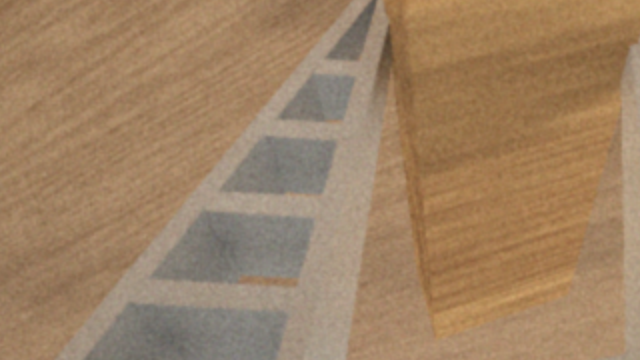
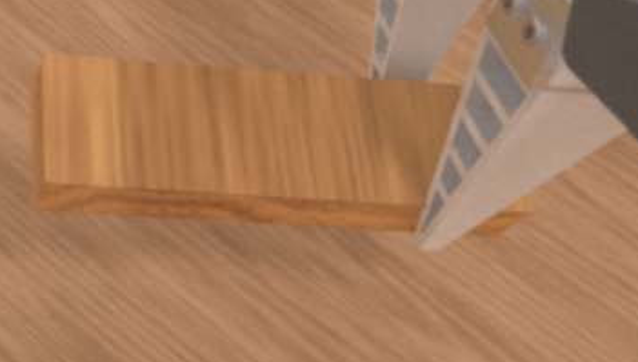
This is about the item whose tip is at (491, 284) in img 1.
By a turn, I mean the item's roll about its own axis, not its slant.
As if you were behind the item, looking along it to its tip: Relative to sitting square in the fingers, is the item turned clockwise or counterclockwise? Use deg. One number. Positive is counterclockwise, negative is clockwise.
22.0
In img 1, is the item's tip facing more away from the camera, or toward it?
Away
